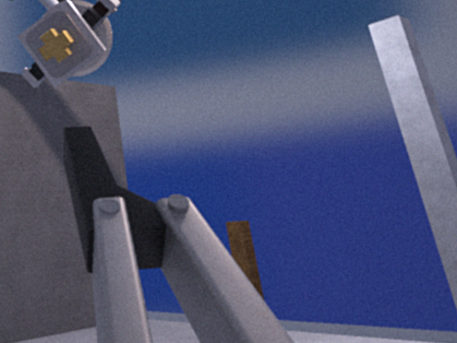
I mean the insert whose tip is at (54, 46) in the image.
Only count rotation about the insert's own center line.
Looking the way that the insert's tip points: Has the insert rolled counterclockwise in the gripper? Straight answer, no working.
yes
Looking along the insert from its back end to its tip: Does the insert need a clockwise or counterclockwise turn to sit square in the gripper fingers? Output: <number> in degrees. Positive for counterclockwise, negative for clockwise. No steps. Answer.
-8.2
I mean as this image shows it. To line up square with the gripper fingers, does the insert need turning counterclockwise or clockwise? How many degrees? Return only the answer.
counterclockwise, 8.2 degrees
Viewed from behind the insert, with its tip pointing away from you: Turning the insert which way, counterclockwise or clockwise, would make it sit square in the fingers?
clockwise
